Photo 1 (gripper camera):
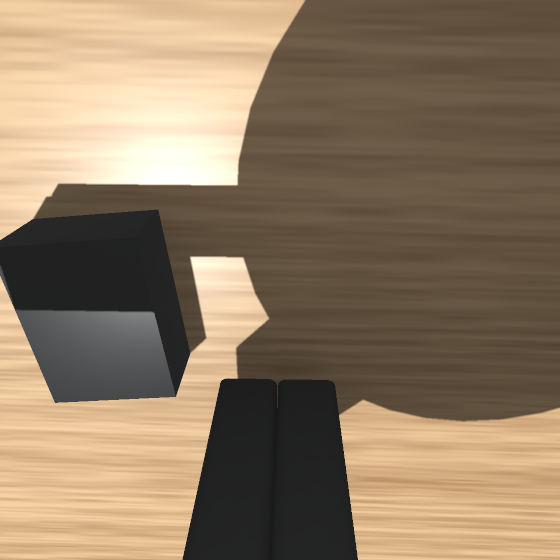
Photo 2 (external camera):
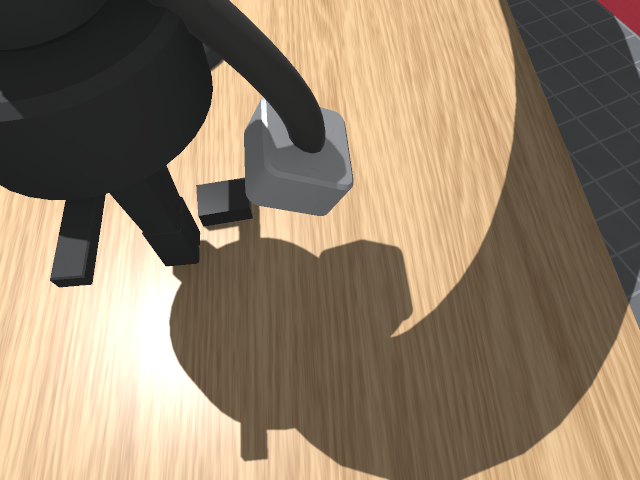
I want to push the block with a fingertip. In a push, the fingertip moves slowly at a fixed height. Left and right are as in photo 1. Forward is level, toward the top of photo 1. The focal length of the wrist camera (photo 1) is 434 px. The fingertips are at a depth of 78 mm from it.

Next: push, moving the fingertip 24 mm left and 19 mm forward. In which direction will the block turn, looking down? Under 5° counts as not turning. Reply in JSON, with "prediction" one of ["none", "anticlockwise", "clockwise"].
{"prediction": "clockwise"}
